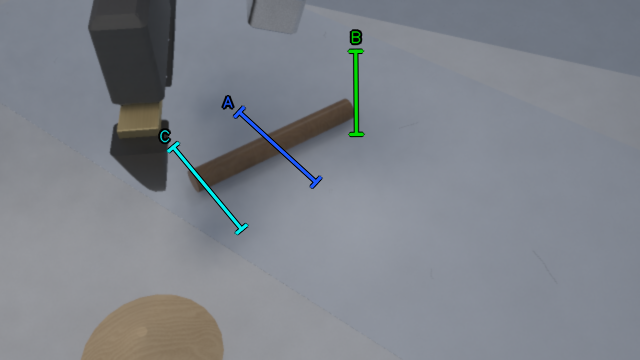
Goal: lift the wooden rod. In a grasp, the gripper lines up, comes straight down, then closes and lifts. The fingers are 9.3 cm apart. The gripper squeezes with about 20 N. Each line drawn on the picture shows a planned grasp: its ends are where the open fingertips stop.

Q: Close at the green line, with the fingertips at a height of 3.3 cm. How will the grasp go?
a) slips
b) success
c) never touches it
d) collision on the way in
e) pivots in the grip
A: c

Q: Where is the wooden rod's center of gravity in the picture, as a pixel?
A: [275, 143]
